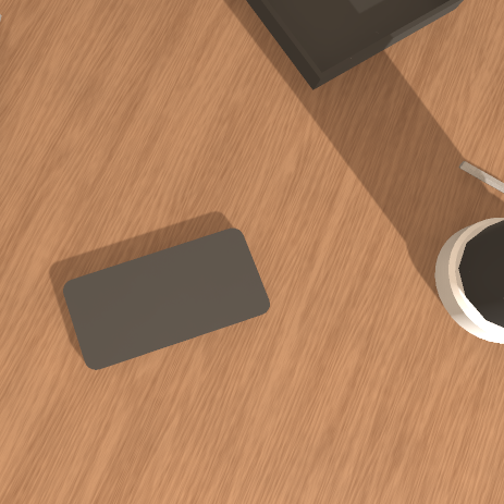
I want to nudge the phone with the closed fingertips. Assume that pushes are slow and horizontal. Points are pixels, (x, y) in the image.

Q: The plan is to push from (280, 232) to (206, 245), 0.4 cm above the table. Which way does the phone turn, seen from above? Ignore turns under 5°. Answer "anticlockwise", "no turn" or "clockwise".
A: anticlockwise
